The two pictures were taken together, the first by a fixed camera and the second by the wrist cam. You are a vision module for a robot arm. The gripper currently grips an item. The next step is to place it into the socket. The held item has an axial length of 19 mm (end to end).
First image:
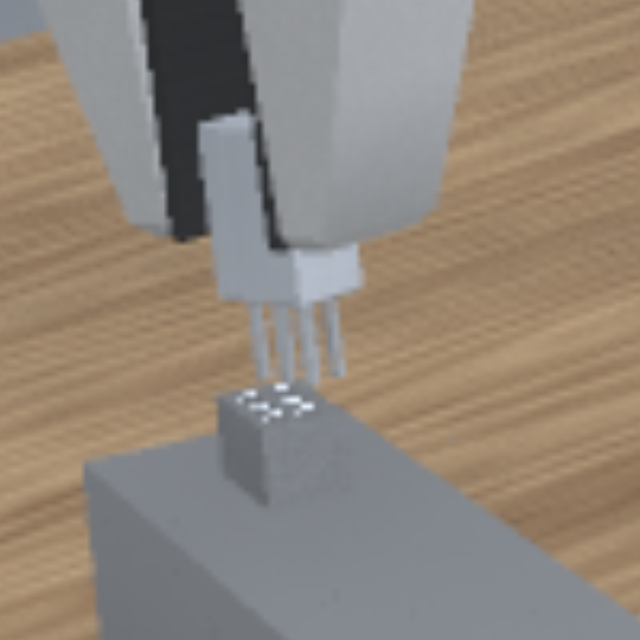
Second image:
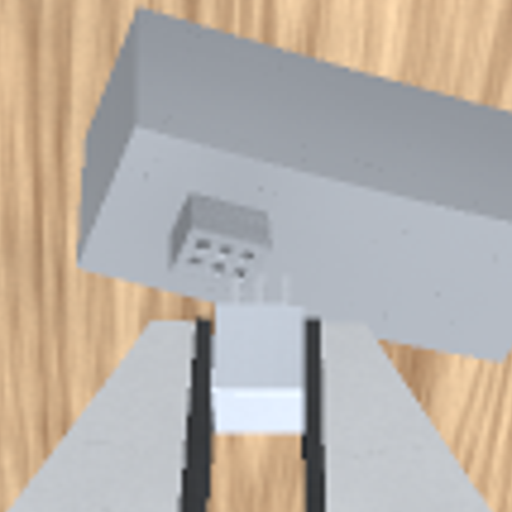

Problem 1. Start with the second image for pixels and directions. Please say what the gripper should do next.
Swing the item's rear end 5.1 degrees right and 2.1 degrees away from the camera, pivoting on its tip. Roll it 21.3 degrees clockwise, as seen from its rear end. Move the item 3.9 mm left and 1.5 mm toward the camera. Then slide it straight in.
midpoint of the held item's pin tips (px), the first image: (300, 377)
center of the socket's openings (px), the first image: (279, 403)
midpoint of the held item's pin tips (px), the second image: (261, 287)
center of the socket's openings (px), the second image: (221, 260)
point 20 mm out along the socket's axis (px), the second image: (231, 394)
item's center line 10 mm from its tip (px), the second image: (259, 350)
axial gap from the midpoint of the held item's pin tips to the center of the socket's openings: 3.2 mm
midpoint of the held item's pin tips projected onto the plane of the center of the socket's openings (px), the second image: (259, 267)
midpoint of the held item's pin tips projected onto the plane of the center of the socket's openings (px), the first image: (304, 419)

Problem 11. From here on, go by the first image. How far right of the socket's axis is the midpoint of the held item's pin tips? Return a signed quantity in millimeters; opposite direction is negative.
1.7

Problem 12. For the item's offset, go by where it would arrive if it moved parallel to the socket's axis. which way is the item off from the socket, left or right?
right
